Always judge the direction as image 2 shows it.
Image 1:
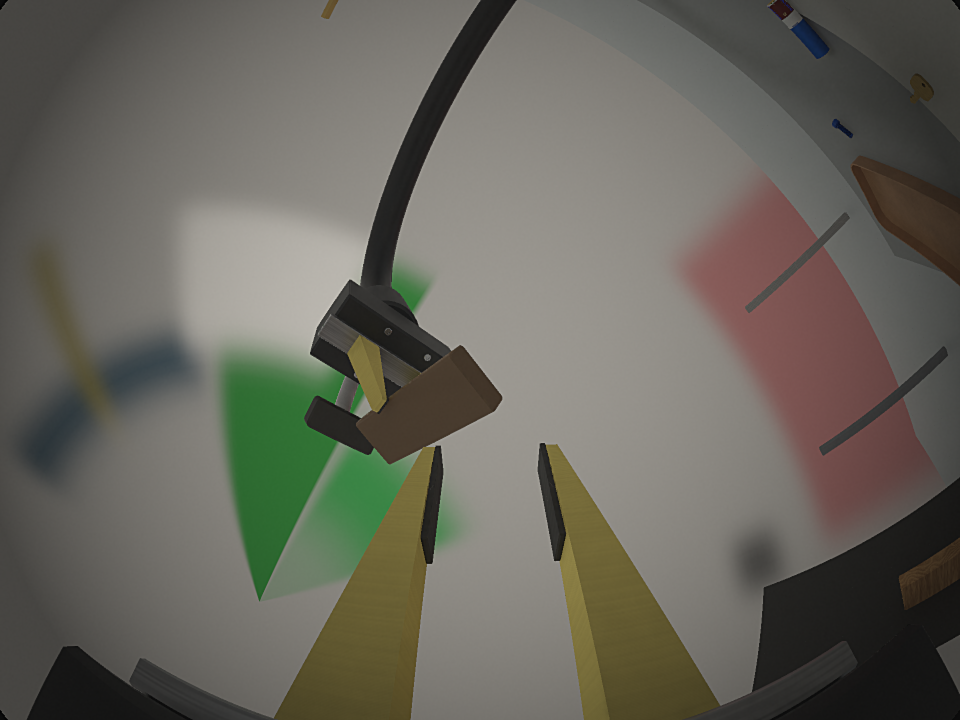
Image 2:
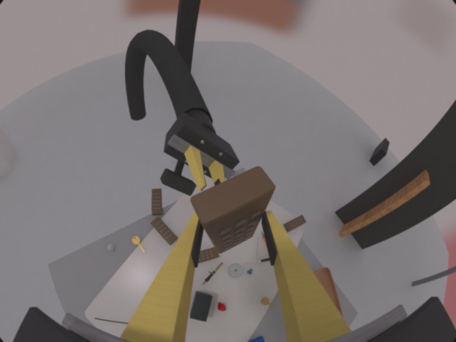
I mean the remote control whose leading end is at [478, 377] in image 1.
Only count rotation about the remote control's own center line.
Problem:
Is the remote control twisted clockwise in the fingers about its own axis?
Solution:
no
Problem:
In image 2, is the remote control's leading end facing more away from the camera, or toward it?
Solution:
away
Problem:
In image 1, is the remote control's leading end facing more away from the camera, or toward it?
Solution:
toward
